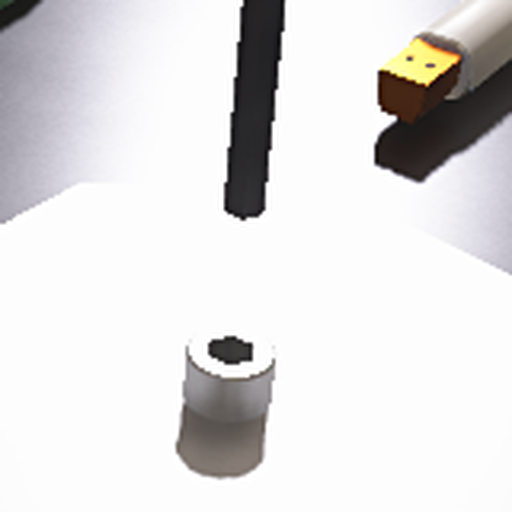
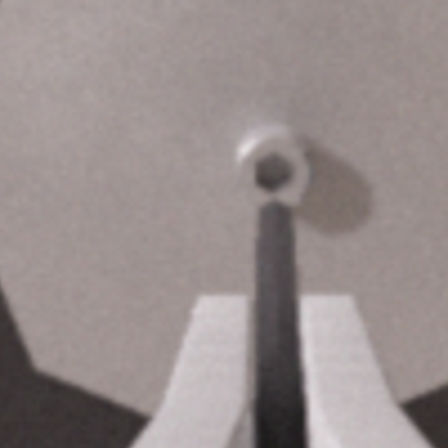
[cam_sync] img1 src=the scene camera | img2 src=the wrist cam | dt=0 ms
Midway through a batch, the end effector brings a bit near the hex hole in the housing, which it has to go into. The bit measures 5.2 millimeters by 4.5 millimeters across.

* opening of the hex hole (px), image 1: x=231, y=350
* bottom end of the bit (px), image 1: x=243, y=209
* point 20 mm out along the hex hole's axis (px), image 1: x=246, y=201
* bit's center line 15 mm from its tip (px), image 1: x=255, y=86
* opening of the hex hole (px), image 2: x=273, y=173
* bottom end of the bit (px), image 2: x=275, y=218
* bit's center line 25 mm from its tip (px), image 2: x=276, y=289
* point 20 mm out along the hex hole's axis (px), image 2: x=275, y=218
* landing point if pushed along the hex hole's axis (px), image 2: x=273, y=175
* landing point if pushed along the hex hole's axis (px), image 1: x=229, y=351
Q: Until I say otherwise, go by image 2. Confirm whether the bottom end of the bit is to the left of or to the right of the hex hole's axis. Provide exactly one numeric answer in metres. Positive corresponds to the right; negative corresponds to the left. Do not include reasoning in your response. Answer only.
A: 0.000
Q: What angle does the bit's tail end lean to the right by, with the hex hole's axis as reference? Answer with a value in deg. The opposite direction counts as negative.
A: -0.1
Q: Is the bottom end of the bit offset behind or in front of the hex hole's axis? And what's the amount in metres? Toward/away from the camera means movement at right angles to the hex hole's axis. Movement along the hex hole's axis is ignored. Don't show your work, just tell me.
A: 0.000 m
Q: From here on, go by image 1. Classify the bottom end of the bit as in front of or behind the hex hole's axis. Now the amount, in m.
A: 0.000 m
